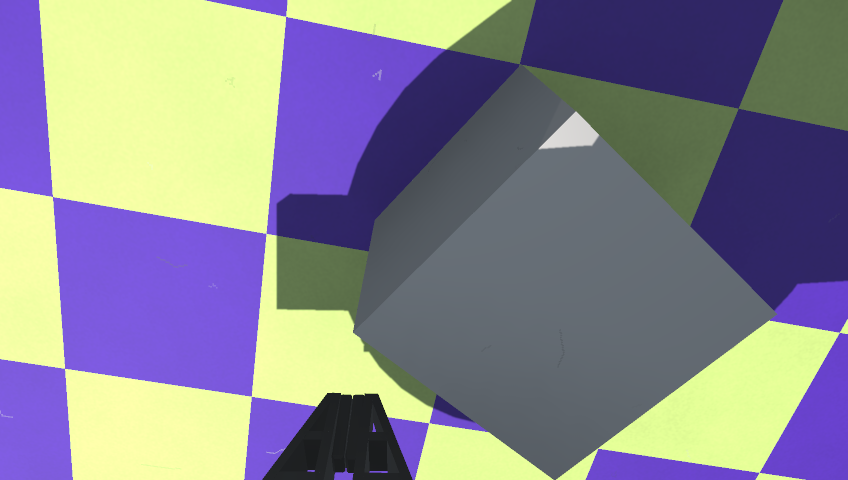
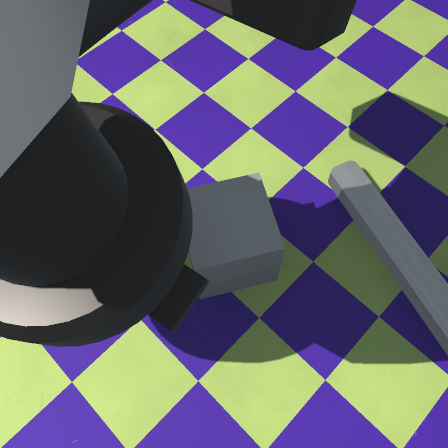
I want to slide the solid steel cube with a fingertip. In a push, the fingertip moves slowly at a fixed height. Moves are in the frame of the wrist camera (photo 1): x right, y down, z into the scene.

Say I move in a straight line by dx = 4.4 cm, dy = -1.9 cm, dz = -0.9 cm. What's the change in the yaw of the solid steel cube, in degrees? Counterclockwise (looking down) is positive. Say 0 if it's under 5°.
41
